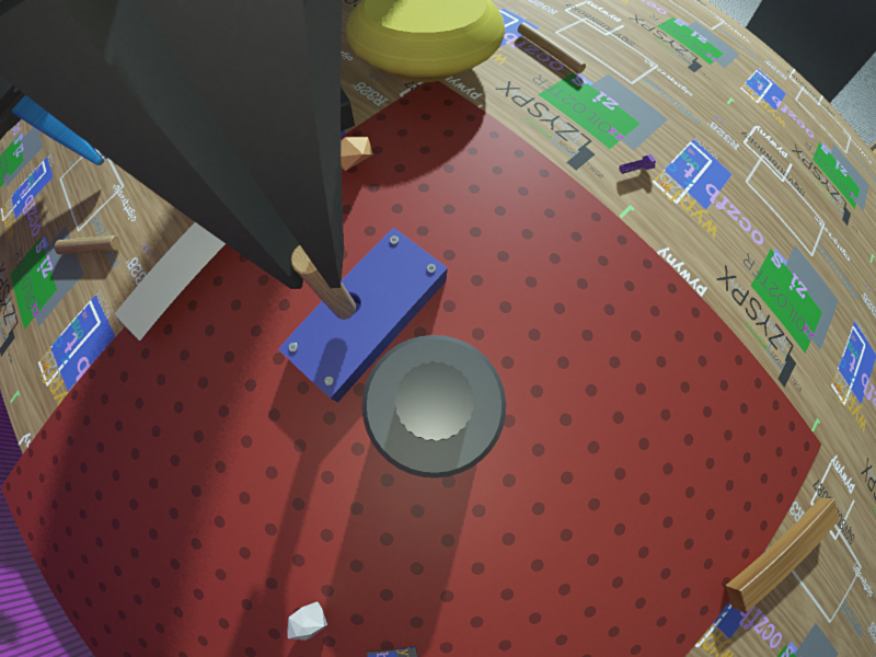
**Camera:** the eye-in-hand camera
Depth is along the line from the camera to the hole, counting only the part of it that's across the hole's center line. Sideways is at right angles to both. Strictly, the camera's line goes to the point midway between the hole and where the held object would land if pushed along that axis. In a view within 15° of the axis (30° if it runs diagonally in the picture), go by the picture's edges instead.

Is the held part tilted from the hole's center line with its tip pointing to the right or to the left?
Right
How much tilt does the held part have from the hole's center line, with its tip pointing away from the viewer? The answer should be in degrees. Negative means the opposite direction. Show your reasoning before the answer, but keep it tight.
If it were straight, the held part would be seen about 22° from end-on
It's seen about 18° from end-on
Its back end leans 22 - 18 = 4° toward the viewer, so its tip points away from the viewer
Answer: 4
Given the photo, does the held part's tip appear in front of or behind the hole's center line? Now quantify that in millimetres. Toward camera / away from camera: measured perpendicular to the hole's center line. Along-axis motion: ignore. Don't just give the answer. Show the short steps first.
Tip at [344, 308], hole at [348, 303]
Gap along the axis ≈ 8.5 mm
Pushed straight in, it lands at [348, 314]
Its miss has a component of 8.9 px toward the viewer
Scale that way ≈ 1.99 px/mm
Offset = 8.9 / 1.99 = 4.5 mm
Answer: In front, 4.5 mm
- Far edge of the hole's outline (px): [343, 294]
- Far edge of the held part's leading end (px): [340, 299]
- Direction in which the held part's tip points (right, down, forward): [-0.01, 0.20, 0.98]
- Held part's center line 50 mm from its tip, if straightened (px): [317, 260]
